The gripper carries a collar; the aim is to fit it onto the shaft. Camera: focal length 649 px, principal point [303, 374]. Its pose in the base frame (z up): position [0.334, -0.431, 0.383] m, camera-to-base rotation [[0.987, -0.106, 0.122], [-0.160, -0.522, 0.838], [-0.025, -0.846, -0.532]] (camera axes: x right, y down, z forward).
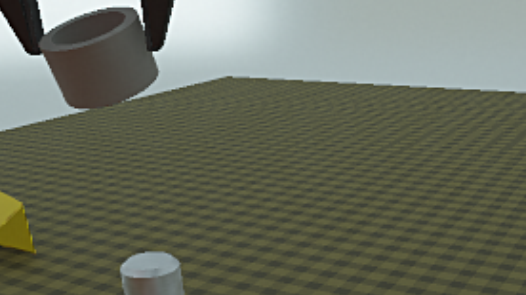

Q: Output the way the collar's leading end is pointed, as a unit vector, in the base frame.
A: [0.22, 0.23, -0.95]
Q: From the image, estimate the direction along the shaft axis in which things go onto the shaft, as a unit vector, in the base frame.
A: [0.00, 0.00, -1.00]
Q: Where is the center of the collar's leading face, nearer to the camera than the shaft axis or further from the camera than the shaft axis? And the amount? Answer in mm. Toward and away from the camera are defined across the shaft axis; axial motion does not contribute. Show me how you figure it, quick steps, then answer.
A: Leading end at [112, 85], shaft at [149, 260]
Gap along the axis ≈ 54.0 mm
Pushed straight on, it lands at [141, 257]
Its miss has a component of 3.8 px further from the camera
Scale that way ≈ 1.08 px/mm
Offset = 3.8 / 1.08 = 3.5 mm
Final answer: 3.5 mm further
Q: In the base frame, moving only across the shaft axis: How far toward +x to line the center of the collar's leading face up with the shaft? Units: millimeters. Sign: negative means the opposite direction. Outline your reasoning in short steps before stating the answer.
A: Move to the right ≈ 2.4 mm, along [0.99, 0.10, 0.00]
Move further from the camera ≈ -3.5 mm, along [-0.10, 0.99, 0.00]
x: 2.4 × 0.99 + -3.5 × -0.1 = 2.7 mm
Final answer: 2.7
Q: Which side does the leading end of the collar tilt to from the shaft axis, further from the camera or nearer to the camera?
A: Further
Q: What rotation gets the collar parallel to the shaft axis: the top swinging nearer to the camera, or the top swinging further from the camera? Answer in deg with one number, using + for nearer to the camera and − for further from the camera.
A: -12
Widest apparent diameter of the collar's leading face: 98 px
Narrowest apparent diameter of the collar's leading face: 35 px
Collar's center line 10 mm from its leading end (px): [98, 51]
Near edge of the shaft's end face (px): [150, 269]
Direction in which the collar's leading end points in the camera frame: [0.20, 0.66, 0.72]
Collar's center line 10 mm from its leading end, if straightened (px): [106, 48]
